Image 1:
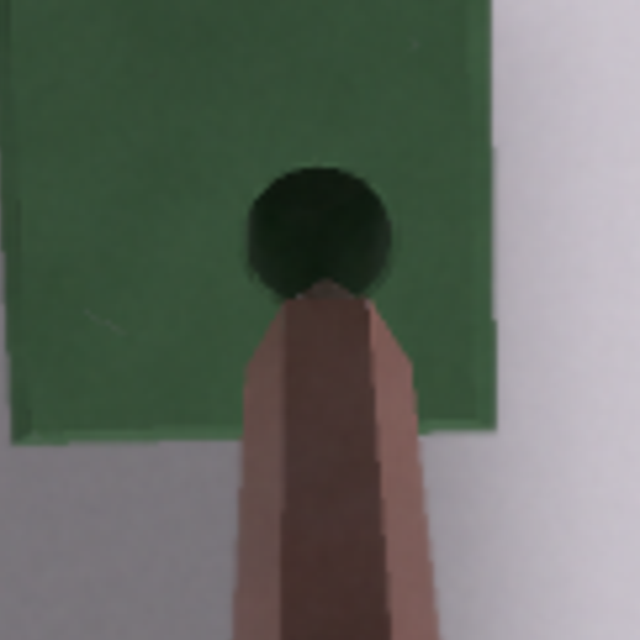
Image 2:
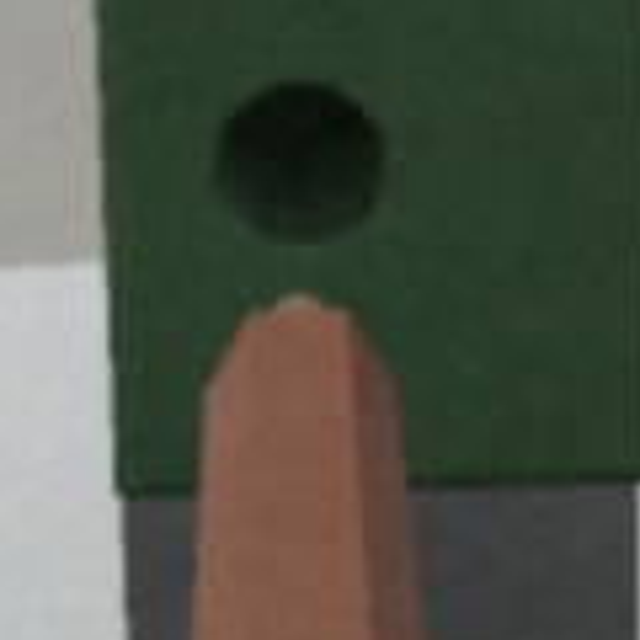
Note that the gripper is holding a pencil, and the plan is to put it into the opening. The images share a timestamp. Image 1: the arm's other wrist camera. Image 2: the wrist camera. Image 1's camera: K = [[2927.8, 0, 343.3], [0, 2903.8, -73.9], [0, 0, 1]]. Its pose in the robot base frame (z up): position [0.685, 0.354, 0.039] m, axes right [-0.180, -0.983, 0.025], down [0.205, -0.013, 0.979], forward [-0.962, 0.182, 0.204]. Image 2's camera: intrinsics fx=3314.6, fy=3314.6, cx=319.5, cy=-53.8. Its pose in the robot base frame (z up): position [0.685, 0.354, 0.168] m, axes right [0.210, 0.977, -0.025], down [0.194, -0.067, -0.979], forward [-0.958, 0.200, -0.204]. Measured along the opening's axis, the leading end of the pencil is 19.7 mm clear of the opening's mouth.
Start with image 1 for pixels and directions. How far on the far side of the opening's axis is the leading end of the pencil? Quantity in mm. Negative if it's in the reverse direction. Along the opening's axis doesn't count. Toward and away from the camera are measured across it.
-3.0
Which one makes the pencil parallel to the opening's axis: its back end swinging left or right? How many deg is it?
0°
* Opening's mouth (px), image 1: (318, 238)
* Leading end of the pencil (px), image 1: (326, 284)
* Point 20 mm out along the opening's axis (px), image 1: (320, 326)
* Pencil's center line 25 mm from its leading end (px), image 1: (329, 414)
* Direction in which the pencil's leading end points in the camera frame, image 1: [-0.01, -0.20, 0.98]
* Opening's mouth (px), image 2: (302, 167)
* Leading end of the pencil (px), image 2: (298, 299)
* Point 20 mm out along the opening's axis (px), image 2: (305, 254)
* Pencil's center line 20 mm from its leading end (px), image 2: (301, 410)
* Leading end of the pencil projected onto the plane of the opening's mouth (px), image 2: (295, 210)
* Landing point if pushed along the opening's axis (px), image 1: (323, 201)
